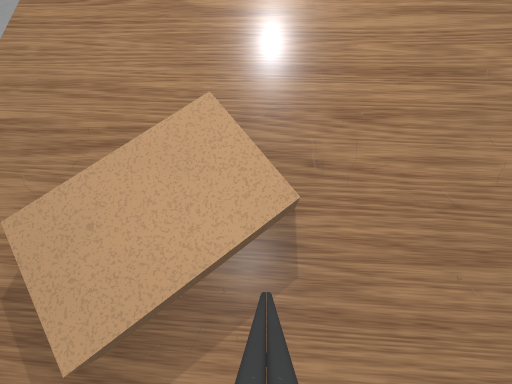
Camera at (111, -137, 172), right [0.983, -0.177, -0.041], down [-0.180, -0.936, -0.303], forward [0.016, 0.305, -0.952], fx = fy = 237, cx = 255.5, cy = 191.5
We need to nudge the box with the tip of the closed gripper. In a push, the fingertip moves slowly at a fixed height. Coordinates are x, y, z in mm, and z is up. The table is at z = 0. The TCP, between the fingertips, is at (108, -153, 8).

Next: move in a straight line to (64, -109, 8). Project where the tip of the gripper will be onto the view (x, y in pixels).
(192, 237)

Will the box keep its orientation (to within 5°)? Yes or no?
Yes

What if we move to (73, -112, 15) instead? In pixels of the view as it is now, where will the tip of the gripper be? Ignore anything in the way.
(202, 238)
